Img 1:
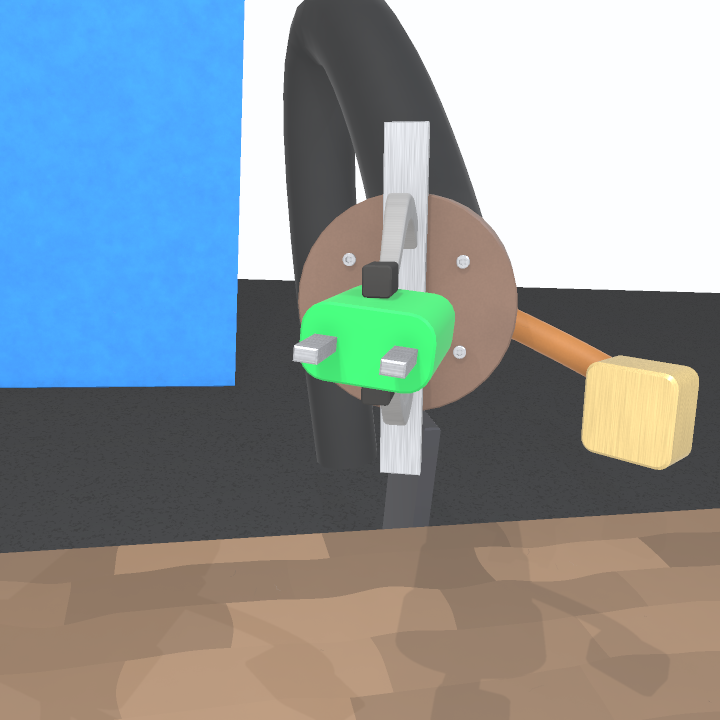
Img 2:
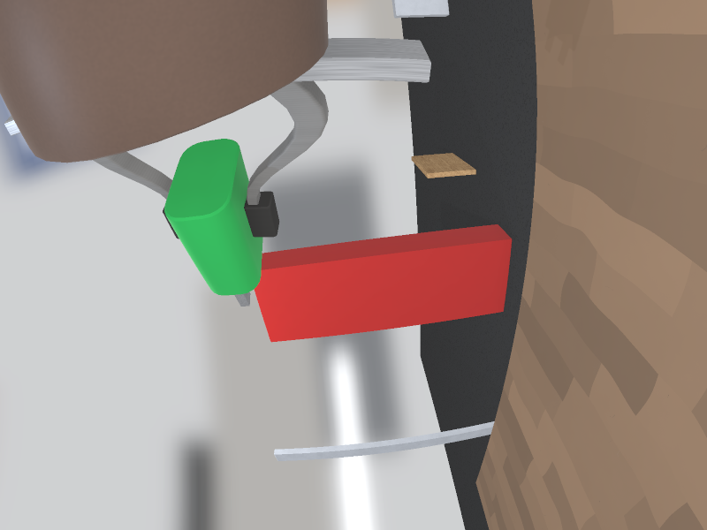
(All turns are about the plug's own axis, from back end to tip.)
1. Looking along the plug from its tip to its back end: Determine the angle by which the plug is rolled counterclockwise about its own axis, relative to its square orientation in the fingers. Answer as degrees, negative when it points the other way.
-5.6
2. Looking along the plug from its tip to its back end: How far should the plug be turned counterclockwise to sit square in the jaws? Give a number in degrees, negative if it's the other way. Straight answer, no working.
5.6
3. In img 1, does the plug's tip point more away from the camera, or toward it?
Toward
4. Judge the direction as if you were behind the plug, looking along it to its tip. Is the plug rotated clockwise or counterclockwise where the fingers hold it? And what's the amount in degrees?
Counterclockwise, 5.6°
